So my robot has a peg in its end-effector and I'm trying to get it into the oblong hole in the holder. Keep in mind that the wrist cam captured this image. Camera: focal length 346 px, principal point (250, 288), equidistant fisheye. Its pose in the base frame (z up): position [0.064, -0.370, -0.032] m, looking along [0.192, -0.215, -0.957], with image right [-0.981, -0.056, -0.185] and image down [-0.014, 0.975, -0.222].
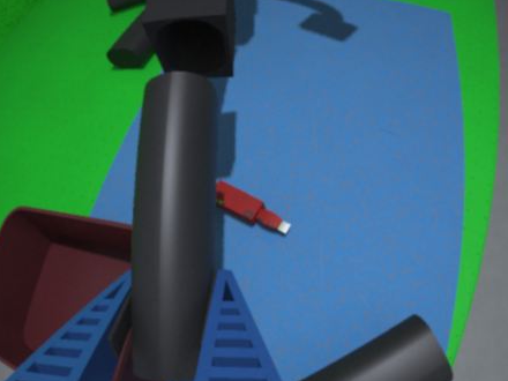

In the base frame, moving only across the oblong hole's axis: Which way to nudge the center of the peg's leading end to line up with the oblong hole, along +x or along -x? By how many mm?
-x, 1.8 mm

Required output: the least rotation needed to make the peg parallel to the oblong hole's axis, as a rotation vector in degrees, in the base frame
[0, 0, 0]

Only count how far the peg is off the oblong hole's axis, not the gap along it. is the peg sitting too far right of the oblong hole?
no

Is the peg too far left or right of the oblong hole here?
left

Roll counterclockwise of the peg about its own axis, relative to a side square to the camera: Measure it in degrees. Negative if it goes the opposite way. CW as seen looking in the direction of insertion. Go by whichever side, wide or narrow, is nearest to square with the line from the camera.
14

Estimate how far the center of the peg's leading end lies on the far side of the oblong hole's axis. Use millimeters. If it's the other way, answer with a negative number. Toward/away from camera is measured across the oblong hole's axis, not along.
0.6

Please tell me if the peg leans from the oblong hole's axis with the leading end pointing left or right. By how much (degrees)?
0°

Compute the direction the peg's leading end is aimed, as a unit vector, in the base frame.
[0.01, -0.97, 0.23]

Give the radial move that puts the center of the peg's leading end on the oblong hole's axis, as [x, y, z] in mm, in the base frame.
[-1.8, 0.0, -0.1]

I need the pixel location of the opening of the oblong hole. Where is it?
(192, 51)

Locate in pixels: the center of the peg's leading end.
(183, 99)

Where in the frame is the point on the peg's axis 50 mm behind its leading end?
(176, 221)

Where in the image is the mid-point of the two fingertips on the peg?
(179, 279)

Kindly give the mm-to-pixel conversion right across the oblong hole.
2.4

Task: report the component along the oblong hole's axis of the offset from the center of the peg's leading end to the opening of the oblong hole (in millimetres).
24.7 mm

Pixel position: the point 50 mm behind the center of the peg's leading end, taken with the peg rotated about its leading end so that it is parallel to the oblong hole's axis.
(175, 221)

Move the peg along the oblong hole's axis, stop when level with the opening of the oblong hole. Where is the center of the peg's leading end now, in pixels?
(188, 51)
